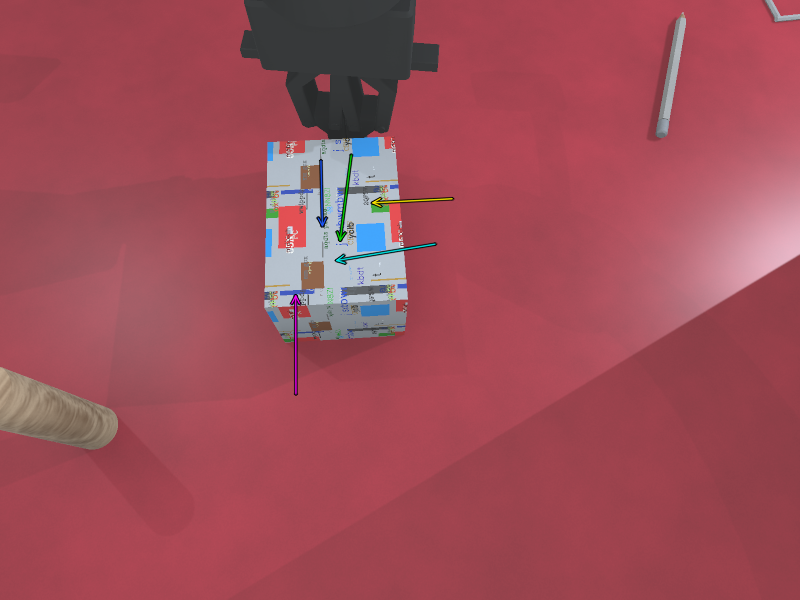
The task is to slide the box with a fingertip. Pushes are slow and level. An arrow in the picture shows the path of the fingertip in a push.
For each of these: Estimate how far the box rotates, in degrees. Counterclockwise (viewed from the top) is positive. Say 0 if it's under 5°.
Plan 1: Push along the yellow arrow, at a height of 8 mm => 30
